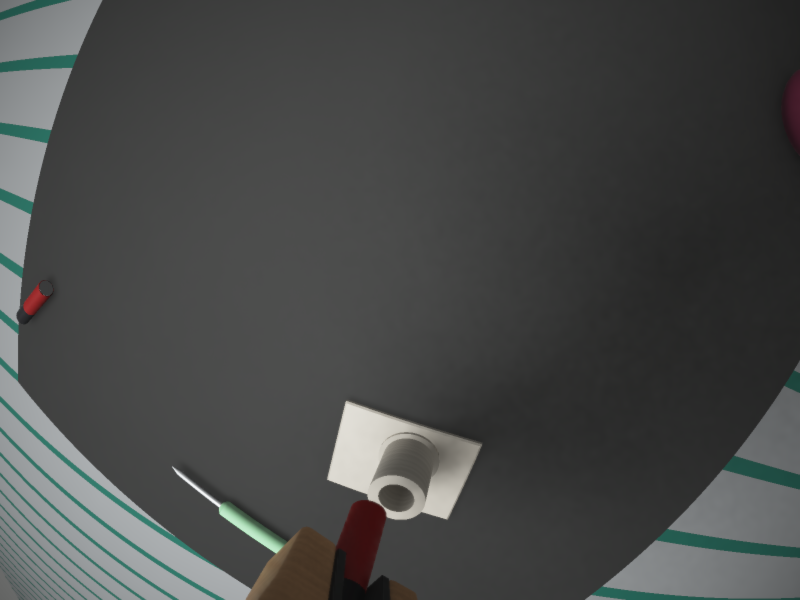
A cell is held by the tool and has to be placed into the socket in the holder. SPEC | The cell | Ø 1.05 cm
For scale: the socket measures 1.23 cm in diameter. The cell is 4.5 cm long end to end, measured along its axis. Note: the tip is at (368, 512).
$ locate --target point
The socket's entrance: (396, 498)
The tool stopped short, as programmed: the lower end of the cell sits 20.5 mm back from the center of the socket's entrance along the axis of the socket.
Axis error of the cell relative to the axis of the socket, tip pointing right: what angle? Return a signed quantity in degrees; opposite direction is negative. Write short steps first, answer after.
Tip at (368, 512)
20 mm back along its center line: (351, 564)
If it were straight, that would be at (348, 561)
The difference has a component of 4.1 px right
At about 4.06 px/mm, that's 4.1 / 4.06 = 1.0 mm
Its back end leans asin(1.0 / 20) = 3° that way, so its tip points left
=> -3
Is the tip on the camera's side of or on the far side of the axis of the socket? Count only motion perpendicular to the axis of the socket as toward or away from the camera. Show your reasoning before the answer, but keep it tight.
Tip at (368, 512), socket at (396, 498)
Gap along the axis ≈ 20.5 mm
Pushed straight in, it lands at (384, 472)
Its miss has a component of 21.4 px towards the camera
Scale that way ≈ 2.28 px/mm
Offset = 21.4 / 2.28 = 9.4 mm
=> Camera's side
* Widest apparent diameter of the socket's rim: 37 px
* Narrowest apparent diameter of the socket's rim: 27 px
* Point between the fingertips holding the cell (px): (342, 583)
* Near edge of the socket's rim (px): (401, 485)
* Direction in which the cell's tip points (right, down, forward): [0.18, -0.27, 0.95]
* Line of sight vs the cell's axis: 46°
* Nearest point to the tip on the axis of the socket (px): (382, 539)
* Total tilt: 4°
